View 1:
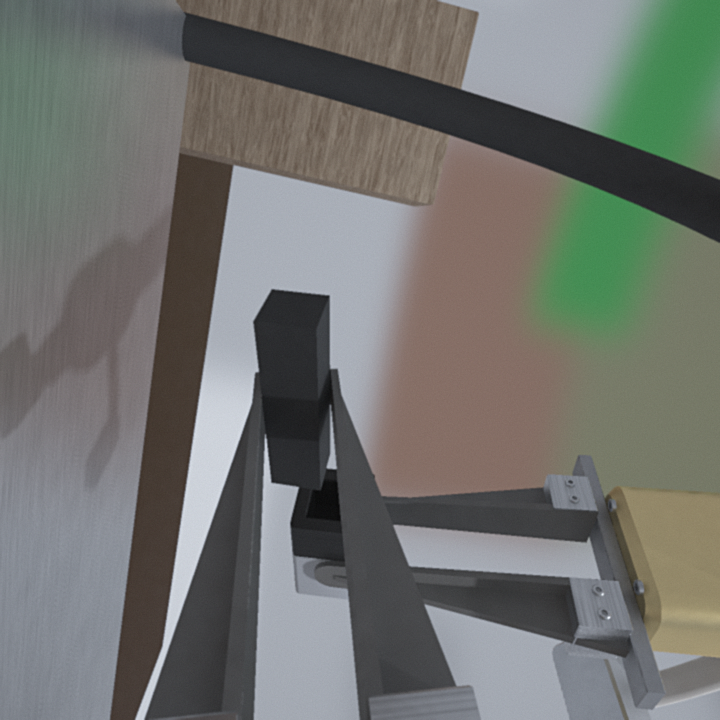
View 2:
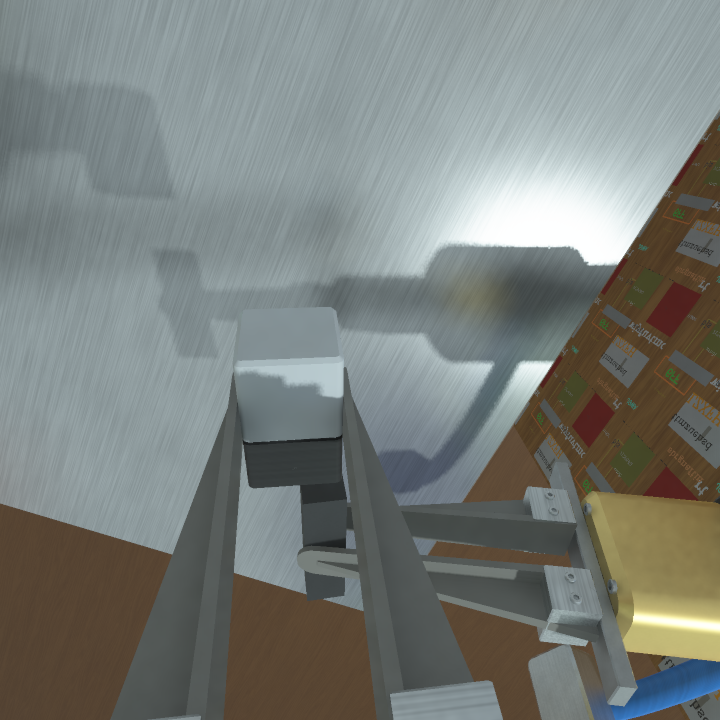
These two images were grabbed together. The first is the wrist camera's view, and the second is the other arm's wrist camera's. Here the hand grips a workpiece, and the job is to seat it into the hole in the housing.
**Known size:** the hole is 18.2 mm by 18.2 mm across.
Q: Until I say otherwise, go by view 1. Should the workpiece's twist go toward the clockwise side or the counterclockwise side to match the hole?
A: counterclockwise

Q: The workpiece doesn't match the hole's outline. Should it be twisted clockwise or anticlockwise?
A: anticlockwise

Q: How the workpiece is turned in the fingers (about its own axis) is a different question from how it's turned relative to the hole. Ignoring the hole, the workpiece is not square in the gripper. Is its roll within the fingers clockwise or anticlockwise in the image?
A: Clockwise

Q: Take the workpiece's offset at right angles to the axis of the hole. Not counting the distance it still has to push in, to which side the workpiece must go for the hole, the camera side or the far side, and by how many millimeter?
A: To the far side, 7.4 mm.

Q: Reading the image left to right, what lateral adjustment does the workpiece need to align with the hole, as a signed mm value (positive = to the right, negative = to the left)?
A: +11.0 mm

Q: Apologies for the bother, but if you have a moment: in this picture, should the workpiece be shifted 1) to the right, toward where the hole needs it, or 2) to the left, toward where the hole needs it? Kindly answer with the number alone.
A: 1
